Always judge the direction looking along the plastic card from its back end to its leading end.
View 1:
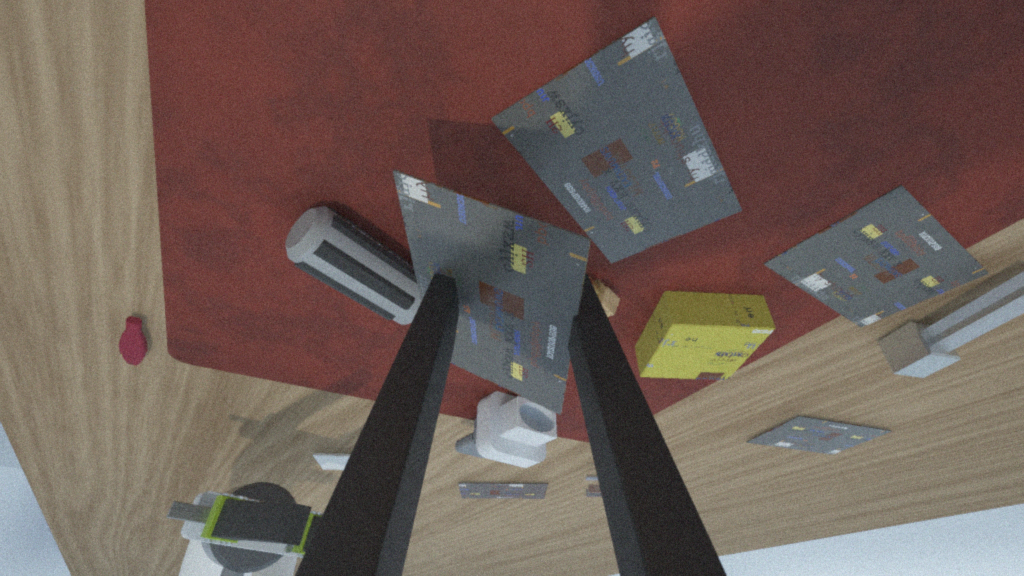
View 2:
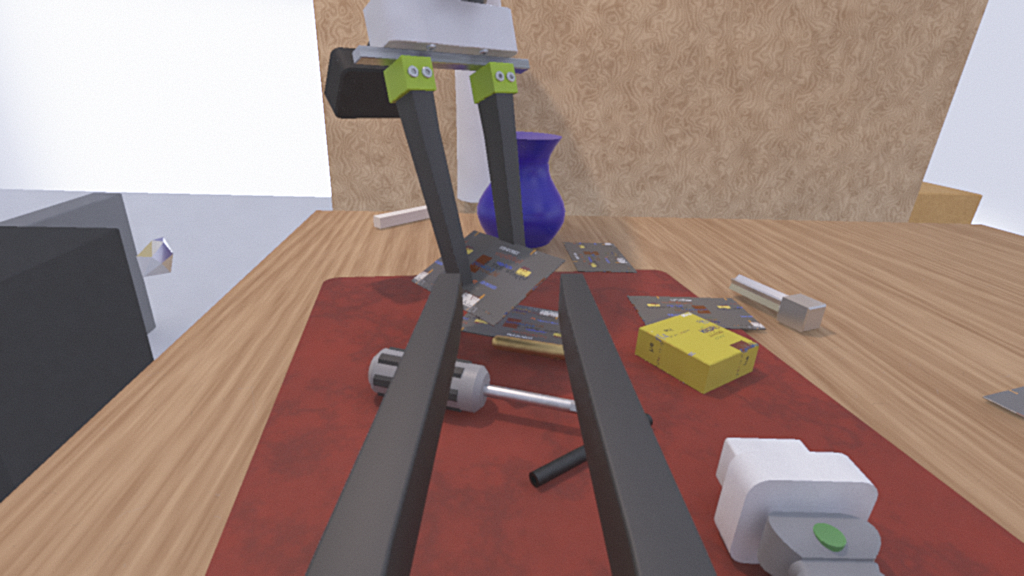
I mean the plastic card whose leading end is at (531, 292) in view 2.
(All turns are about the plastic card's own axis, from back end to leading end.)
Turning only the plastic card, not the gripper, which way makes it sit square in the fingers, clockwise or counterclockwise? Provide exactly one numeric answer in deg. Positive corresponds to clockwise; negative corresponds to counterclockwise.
-28
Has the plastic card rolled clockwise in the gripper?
Yes
